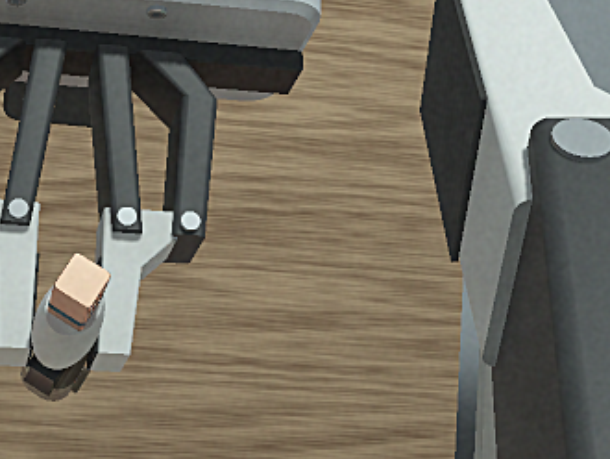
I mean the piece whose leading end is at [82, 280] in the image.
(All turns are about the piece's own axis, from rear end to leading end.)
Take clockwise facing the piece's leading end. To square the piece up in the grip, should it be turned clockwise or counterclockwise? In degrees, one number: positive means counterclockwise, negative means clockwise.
29.3

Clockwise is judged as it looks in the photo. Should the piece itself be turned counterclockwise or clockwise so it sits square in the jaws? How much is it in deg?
Counterclockwise, 29.3°
